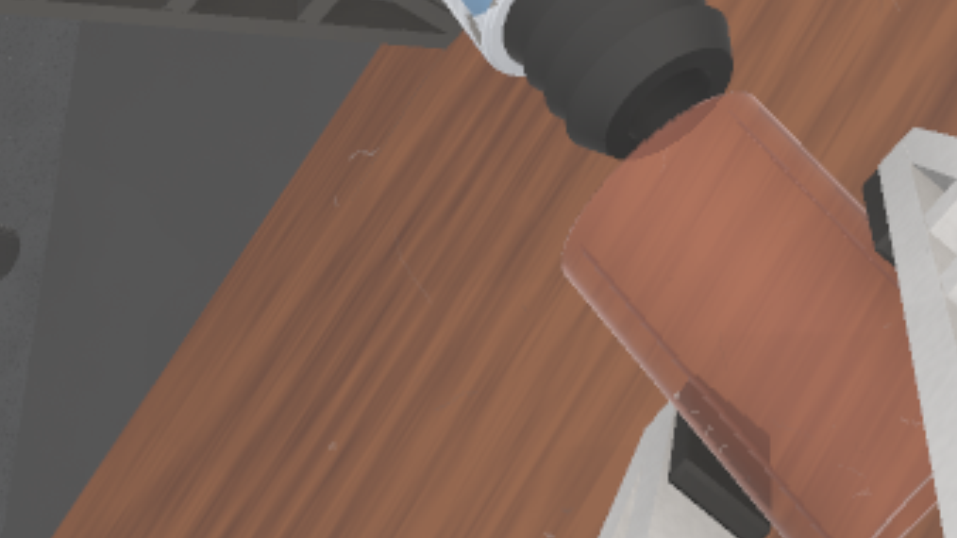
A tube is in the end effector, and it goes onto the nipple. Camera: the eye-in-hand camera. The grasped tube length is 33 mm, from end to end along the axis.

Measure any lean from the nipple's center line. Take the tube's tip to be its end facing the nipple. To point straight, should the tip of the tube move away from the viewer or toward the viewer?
away
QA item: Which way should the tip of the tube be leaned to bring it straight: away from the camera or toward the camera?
The tip should be leaned 5° away from the camera.
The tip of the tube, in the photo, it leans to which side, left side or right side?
left
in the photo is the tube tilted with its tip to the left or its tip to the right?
left
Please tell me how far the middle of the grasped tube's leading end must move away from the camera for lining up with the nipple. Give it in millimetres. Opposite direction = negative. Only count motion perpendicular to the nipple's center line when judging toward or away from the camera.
-3.4
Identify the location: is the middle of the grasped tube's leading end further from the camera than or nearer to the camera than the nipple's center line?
Further
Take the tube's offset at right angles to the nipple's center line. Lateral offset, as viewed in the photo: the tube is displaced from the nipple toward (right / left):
Left
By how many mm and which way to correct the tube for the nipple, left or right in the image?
4.9 mm right
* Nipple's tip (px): (670, 104)
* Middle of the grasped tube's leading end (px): (661, 185)
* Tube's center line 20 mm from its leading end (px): (820, 360)
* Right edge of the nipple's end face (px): (730, 56)
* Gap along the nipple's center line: 3.8 mm
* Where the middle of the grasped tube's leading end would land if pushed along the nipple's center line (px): (637, 153)
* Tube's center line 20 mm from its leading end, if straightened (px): (803, 369)
